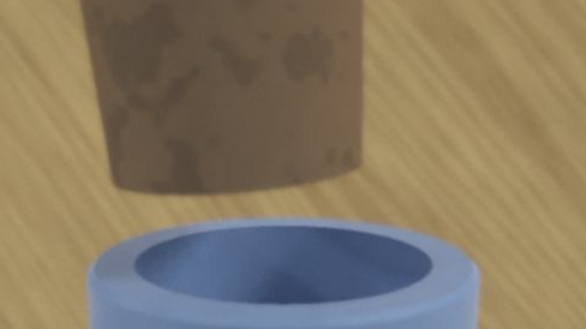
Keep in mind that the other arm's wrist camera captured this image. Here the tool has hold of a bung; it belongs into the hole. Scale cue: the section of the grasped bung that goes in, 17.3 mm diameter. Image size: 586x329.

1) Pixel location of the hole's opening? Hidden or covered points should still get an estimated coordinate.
(283, 259)
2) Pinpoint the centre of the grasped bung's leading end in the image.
(238, 170)
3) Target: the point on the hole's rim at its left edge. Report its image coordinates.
(135, 260)
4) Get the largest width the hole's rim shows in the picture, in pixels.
299
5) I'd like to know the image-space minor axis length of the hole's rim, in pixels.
79
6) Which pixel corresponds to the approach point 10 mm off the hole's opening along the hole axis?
(283, 94)
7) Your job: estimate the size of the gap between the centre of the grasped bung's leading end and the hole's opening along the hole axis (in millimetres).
5.4
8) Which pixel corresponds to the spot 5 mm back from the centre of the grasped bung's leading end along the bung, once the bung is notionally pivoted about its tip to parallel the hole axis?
(236, 85)
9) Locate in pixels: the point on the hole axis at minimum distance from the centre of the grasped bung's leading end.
(283, 171)
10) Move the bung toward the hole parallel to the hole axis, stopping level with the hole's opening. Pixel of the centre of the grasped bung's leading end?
(239, 257)
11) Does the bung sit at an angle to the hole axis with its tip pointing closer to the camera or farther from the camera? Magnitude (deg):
0°
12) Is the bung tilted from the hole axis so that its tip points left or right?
right
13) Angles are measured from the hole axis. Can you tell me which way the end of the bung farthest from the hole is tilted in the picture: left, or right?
Left
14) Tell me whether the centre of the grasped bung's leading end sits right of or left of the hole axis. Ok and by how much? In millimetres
2.7 mm left
